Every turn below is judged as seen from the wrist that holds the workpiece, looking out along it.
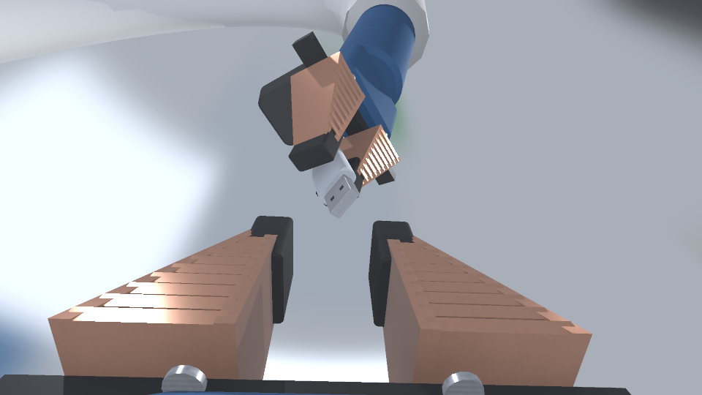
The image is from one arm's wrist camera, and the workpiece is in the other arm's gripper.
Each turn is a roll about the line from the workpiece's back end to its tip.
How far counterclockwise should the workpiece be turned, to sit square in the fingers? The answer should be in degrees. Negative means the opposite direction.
19.5

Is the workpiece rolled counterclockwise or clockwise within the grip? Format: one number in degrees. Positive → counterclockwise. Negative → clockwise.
-19.5
